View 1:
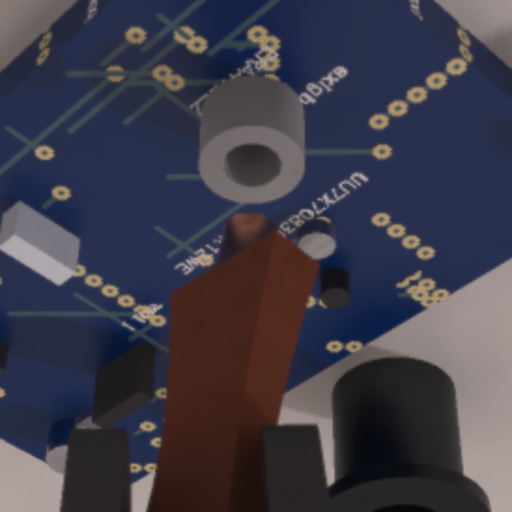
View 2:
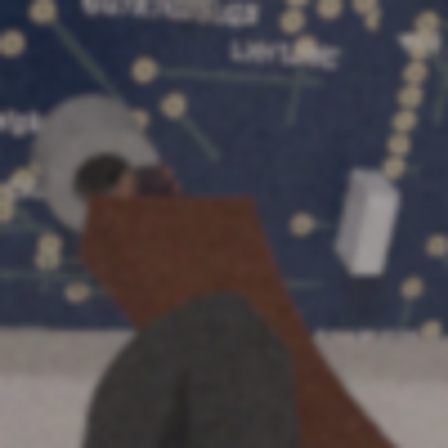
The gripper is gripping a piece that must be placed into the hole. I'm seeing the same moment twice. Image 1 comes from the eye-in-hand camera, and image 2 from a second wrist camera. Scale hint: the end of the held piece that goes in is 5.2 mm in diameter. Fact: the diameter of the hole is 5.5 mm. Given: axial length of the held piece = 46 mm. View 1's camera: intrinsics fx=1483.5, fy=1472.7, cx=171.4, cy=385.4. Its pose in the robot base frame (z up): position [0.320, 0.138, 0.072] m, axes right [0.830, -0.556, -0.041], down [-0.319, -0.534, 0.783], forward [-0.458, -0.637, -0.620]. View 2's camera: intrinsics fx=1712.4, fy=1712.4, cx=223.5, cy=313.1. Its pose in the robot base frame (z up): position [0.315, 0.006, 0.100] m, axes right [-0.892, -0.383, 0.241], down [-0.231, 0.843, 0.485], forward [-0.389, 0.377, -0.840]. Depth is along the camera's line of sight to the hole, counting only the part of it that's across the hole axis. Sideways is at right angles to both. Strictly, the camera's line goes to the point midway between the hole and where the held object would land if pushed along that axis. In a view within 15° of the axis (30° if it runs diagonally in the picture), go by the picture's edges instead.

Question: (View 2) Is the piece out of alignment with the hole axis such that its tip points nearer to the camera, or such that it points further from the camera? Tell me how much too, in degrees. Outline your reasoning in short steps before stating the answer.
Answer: If it were straight, the piece would be seen about 28° from end-on
It's seen about 34° from end-on
Its rear end leans 34 - 28 = 6° further from the camera, so its tip points nearer to the camera
=> Nearer, 6°
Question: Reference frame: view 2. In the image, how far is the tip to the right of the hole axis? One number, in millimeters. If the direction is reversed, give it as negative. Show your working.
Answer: Tip at (145, 189), hole at (104, 182)
Gap along the axis ≈ 5.7 mm
Pushed straight in, it lands at (131, 161)
Its miss has a component of 33.5 px to the right
Scale that way ≈ 11.68 px/mm
Offset = 33.5 / 11.68 = 2.9 mm
=> 2.9
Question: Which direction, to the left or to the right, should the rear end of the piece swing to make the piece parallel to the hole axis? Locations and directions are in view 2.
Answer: Left
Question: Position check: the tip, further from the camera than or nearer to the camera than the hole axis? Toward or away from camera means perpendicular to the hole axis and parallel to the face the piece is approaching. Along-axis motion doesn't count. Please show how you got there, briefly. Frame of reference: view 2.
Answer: View 2: tip at (145, 189), hole at (104, 182)
View 1: tip at (251, 231), hole at (251, 165)
Let g be the gap along the axis, d the offset away from view 2's camera, and s the offset to the right in view 2
s ≈ 2.9 mm
In view 2 it looks 1.9 mm out along the axis: 0.46 g + 0.89 d - 0.02 s = 1.9
In view 1 it looks 6.1 mm out along the axis: 0.68 g - 0.18 d + 0.71 s = 6.1
Solving: g = 5.7 mm, d = -0.8 mm
=> Nearer
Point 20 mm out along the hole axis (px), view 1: (250, 325)
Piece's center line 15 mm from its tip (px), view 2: (199, 286)
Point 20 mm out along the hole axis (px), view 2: (152, 293)
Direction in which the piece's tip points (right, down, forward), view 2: [-0.31, -0.55, 0.78]
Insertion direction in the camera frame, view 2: [-0.24, -0.49, 0.84]
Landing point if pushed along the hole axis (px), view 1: (251, 188)
